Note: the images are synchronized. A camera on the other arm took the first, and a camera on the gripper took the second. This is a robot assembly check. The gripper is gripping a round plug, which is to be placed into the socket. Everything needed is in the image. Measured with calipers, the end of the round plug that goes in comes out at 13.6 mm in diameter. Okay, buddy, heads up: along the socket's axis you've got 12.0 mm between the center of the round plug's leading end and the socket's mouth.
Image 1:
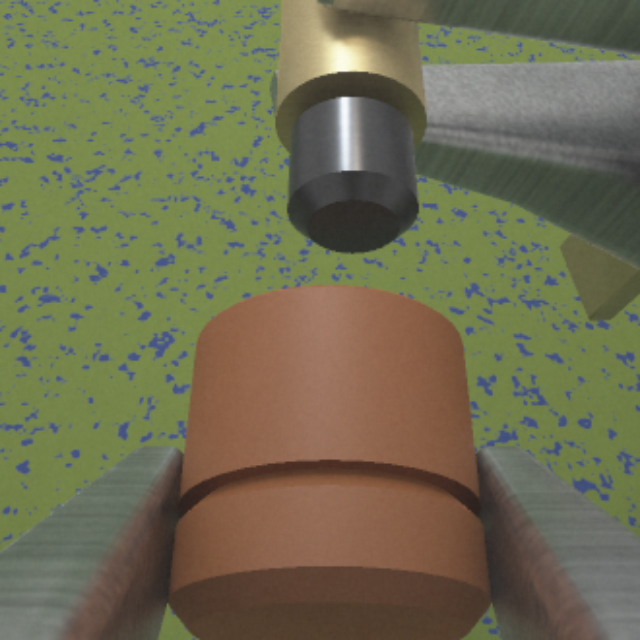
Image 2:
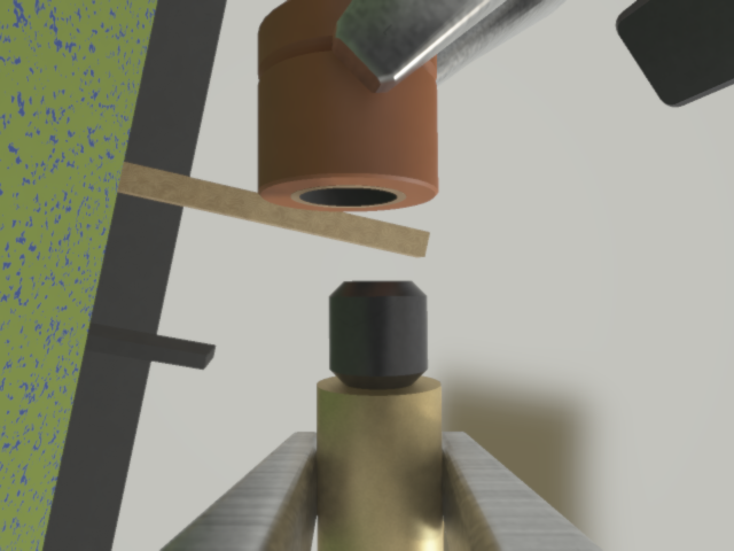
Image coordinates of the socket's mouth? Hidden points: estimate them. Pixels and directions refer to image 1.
(329, 351)
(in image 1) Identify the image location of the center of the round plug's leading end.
(353, 227)
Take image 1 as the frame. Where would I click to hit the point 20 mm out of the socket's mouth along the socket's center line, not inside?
(329, 187)
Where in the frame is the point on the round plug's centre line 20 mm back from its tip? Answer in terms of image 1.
(350, 87)
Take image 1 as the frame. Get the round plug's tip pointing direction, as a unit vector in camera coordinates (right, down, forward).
[0.00, 0.78, -0.63]
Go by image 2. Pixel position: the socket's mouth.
(348, 197)
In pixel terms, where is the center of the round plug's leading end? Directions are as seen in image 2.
(377, 281)
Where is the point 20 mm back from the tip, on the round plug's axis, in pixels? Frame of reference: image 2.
(378, 426)
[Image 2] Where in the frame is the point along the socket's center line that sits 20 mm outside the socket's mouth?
(349, 338)
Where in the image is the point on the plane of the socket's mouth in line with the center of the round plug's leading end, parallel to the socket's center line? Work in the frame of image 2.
(377, 195)
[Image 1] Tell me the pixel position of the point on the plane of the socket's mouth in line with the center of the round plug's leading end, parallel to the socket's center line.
(355, 334)
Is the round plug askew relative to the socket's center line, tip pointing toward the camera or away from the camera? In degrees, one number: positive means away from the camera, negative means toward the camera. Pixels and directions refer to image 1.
0
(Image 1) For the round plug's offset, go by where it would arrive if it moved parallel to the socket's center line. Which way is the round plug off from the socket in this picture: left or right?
right
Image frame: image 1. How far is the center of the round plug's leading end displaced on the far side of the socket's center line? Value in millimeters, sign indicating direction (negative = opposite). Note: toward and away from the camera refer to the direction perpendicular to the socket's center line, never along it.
-4
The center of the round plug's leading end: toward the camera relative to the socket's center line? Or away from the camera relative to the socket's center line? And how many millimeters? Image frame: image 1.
4 mm toward
